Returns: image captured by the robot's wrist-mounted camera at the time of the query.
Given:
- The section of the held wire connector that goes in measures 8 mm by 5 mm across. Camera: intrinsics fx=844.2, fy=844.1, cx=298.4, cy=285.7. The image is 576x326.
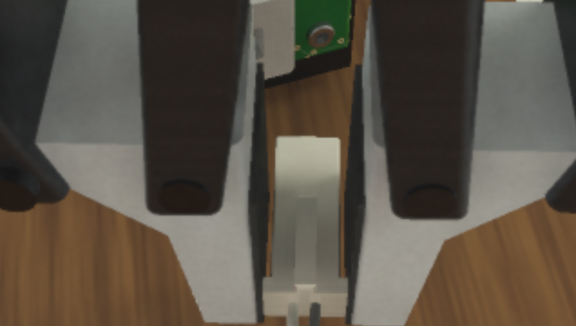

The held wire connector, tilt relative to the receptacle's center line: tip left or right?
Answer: Right

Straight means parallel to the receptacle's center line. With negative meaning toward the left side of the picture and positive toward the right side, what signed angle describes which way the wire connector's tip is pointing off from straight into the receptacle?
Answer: +20°

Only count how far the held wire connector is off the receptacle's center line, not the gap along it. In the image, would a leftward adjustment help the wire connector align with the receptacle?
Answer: Yes

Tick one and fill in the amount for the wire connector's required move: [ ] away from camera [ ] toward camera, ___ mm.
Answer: Toward camera, 3.3 mm

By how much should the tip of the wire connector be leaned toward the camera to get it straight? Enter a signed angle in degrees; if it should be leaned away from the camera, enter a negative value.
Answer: 6°
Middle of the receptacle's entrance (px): (233, 50)
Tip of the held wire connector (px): (307, 148)
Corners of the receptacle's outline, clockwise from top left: (201, 42), (263, 26), (264, 57), (205, 73)
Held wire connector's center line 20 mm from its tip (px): (305, 282)
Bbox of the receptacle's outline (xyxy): [201, 26, 264, 73]
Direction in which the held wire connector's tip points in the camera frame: [0.02, -0.86, 0.51]
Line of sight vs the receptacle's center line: 46°
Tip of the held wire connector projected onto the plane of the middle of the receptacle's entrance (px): (263, 55)
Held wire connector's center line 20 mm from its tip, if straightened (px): (367, 274)
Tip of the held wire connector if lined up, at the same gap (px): (276, 145)
